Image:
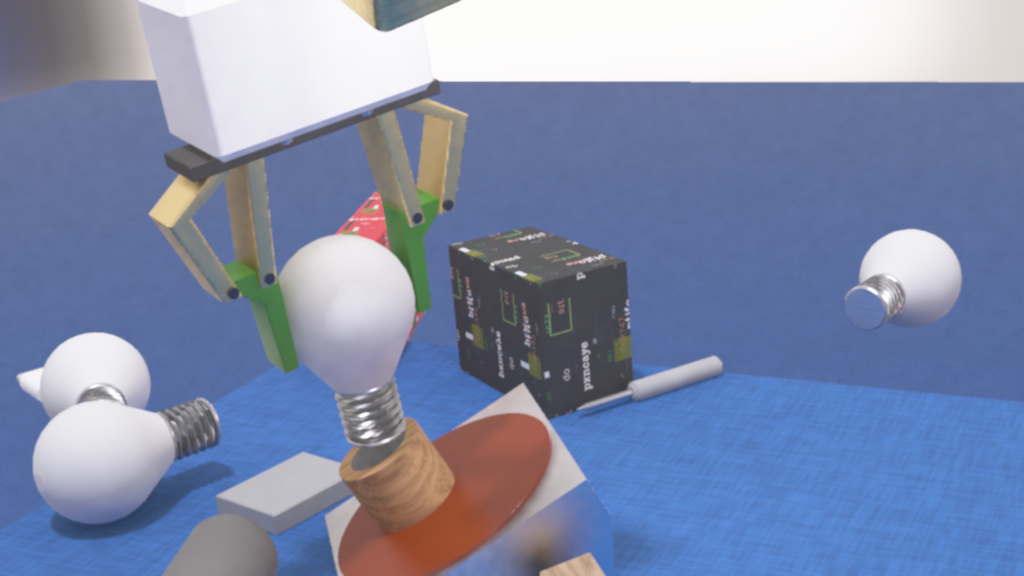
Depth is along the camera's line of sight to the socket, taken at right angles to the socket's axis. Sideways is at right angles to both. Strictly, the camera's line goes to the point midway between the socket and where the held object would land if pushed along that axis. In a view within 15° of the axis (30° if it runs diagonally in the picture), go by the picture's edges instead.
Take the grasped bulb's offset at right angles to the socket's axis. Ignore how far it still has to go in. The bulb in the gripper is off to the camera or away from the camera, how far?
Away from the camera, 4 mm.
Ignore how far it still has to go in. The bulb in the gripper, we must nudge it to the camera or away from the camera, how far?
To the camera, 4 mm.
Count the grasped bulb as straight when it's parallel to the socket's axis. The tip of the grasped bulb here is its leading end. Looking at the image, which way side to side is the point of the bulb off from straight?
Left
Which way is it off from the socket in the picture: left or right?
Right
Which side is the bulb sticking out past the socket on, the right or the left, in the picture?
right
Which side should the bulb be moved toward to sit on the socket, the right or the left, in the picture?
left
